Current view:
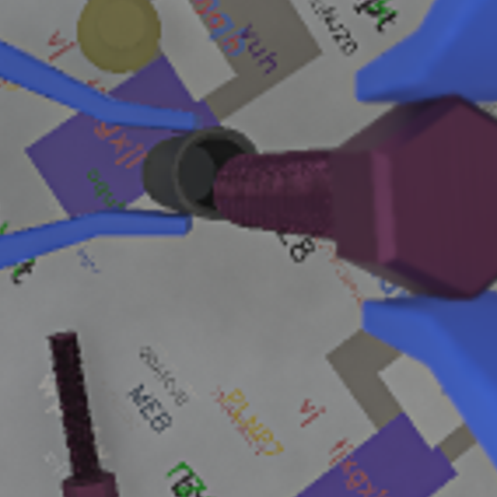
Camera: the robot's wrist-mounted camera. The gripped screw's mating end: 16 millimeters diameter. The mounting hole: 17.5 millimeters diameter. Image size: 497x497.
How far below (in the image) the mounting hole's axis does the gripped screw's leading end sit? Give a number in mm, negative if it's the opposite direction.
3.8
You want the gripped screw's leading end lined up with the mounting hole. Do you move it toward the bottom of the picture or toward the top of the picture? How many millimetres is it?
3.8 mm up
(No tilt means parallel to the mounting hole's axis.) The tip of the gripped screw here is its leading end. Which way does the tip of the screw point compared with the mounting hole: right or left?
Left
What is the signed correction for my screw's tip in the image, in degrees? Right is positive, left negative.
6°
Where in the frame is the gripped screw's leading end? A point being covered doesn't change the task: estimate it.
(246, 191)
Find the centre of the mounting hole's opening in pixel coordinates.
(218, 173)
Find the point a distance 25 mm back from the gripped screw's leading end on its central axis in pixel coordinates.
(287, 192)
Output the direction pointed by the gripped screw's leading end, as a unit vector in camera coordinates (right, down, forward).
[-0.50, -0.05, 0.87]
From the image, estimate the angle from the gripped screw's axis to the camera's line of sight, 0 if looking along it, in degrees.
18
